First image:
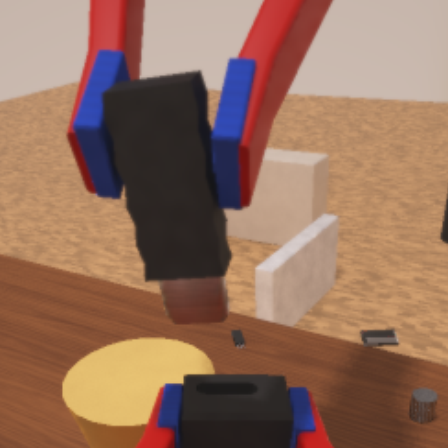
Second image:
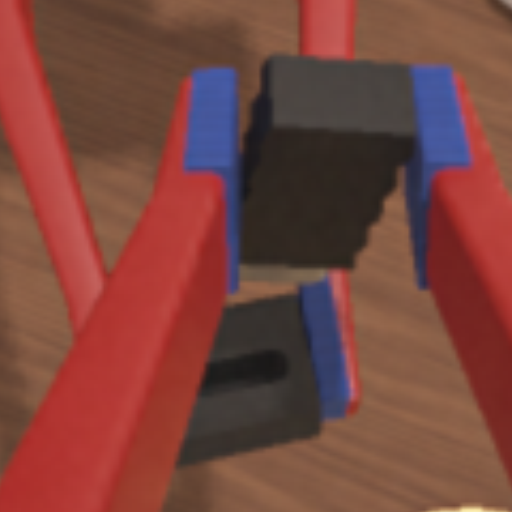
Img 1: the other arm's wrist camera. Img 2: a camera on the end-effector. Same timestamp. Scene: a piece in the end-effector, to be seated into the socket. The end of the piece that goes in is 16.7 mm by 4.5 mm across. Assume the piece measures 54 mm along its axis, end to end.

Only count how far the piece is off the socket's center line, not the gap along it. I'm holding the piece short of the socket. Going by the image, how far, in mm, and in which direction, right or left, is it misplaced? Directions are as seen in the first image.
8.0 mm, left
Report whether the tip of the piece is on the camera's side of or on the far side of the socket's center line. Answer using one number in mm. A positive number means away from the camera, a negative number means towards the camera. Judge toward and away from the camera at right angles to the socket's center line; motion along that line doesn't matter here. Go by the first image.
-7.1
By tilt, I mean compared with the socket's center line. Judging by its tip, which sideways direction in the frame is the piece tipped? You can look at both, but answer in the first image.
Right
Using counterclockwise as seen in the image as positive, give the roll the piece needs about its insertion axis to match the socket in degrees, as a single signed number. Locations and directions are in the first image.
11
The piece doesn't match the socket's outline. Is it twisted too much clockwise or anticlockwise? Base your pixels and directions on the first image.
clockwise
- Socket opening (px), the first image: (226, 388)
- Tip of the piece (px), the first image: (199, 319)
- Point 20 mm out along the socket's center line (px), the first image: (229, 328)
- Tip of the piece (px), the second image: (274, 271)
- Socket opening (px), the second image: (238, 373)
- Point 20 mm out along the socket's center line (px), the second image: (233, 335)
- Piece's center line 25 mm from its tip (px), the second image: (301, 200)
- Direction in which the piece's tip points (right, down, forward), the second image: [-0.17, 0.49, 0.85]
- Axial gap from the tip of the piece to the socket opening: 26.2 mm
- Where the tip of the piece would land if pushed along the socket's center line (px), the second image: (276, 326)
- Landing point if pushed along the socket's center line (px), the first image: (198, 402)
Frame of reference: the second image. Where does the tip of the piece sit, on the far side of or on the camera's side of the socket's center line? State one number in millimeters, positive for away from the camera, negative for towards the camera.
7.8
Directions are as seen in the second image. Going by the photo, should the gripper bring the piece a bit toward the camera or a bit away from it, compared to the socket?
A bit toward the camera, 7.8 mm.
